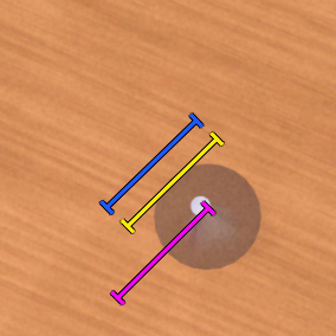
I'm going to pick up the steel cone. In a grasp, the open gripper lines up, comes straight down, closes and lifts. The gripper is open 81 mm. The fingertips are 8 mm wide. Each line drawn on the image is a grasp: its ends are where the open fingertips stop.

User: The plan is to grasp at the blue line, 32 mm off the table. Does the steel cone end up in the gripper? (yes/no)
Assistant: no
